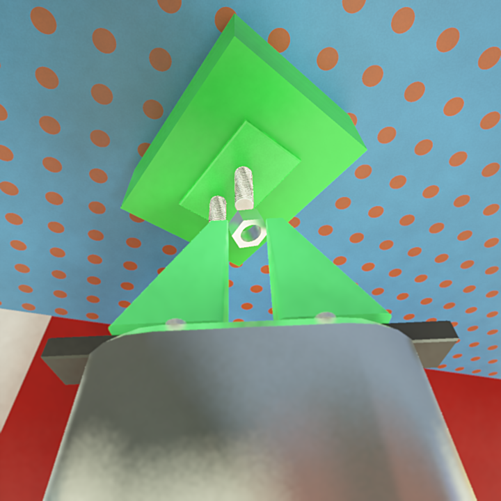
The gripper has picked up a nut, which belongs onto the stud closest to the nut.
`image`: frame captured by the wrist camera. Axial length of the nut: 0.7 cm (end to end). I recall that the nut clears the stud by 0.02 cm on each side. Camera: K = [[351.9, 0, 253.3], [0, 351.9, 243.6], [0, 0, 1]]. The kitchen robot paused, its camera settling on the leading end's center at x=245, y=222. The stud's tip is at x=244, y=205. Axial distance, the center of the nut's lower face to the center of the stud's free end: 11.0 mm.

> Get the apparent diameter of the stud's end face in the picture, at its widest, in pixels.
19

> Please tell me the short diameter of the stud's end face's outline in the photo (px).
15

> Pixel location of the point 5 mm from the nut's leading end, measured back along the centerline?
x=249, y=230

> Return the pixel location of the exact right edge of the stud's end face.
x=253, y=205

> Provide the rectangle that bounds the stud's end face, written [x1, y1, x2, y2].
[235, 198, 253, 213]

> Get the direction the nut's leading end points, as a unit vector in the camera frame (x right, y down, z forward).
[-0.34, -0.64, 0.69]

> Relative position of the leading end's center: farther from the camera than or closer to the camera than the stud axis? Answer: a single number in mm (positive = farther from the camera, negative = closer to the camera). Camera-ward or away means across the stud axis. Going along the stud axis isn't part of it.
-0.6

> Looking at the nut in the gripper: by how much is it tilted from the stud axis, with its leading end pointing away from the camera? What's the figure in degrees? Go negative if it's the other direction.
1

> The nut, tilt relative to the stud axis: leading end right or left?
Left

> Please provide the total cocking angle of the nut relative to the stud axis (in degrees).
18

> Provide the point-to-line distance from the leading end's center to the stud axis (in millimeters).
0.6
